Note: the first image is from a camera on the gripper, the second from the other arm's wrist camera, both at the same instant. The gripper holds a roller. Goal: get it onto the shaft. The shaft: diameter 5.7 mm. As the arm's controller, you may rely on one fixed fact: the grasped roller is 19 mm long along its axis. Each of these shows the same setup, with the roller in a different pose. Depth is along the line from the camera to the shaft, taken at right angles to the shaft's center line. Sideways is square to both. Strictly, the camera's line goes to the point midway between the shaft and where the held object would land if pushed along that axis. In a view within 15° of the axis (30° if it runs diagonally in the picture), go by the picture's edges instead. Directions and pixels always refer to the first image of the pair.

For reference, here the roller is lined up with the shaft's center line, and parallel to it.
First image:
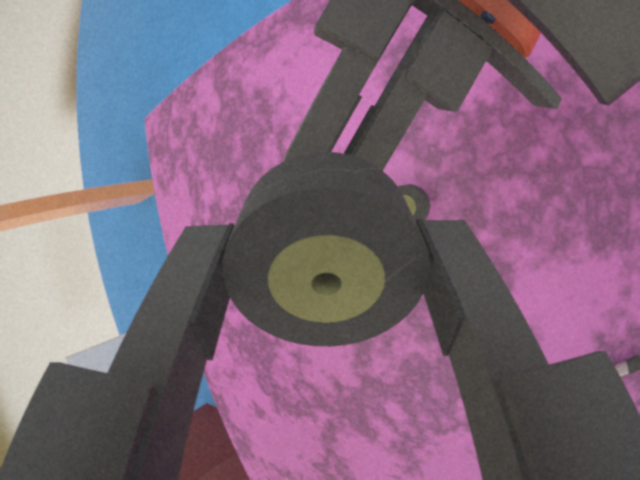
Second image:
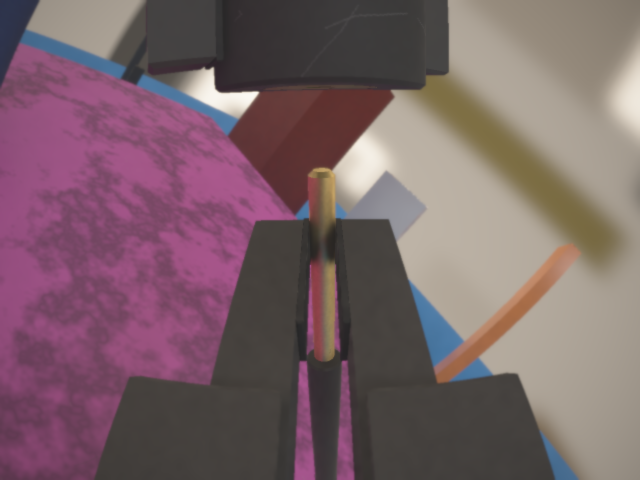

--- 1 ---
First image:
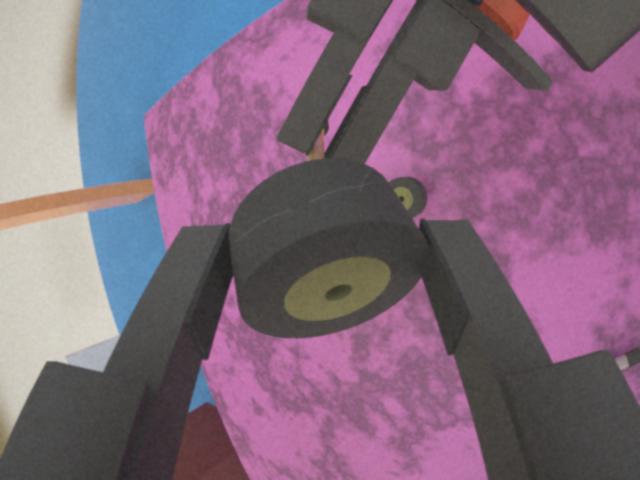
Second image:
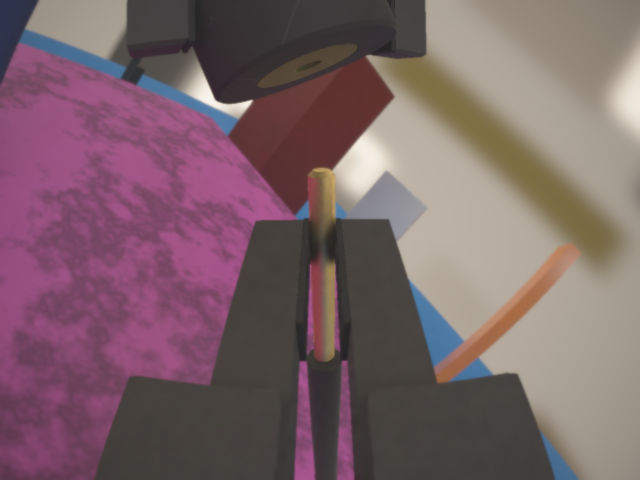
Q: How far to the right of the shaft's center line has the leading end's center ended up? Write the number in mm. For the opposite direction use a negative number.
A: 0
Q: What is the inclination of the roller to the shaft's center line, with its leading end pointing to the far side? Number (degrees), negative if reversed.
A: -14
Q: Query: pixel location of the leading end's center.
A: (314, 228)
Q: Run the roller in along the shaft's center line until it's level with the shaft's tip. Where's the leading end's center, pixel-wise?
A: (316, 188)
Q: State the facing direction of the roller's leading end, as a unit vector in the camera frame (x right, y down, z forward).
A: [-0.27, -0.73, 0.62]

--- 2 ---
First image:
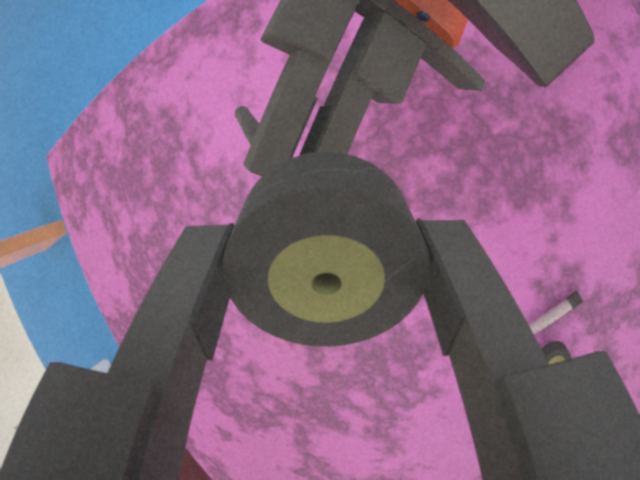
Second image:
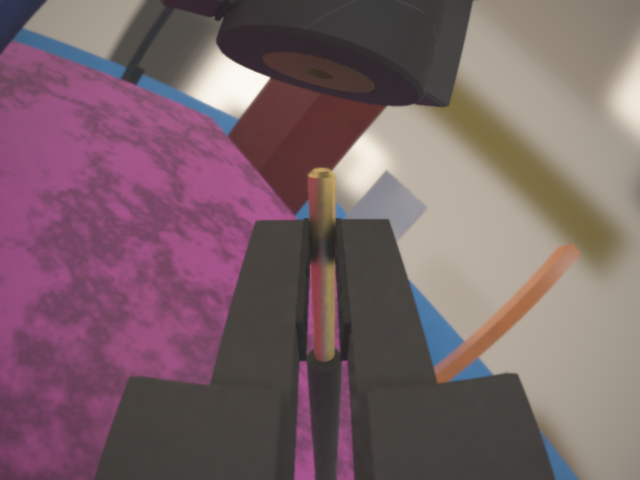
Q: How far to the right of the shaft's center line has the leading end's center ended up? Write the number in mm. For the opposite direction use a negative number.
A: 1
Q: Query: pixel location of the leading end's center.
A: (325, 231)
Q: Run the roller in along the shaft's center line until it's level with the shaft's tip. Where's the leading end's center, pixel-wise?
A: (302, 197)
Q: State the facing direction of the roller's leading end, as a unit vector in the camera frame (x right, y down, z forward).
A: [0.00, -0.57, 0.82]

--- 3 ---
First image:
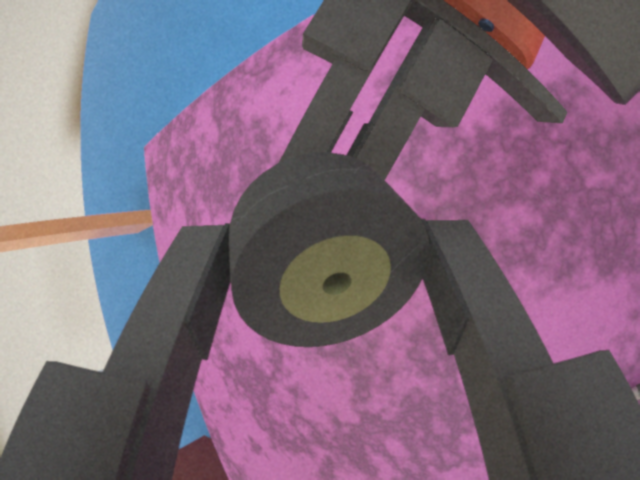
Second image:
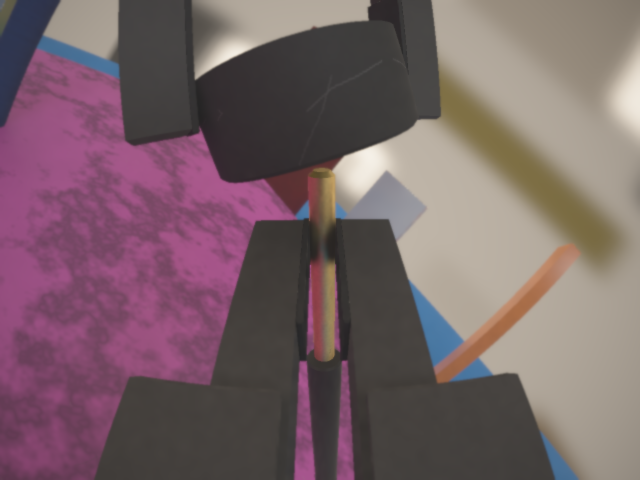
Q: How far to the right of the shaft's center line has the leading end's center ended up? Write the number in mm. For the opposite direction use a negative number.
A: 1
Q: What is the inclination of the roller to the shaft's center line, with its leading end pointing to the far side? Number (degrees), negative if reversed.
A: -7
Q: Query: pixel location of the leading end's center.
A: (314, 231)
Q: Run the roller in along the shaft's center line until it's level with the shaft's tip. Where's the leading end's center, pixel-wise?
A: (315, 221)
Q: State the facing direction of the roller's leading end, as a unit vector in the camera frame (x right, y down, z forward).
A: [-0.25, -0.57, 0.79]
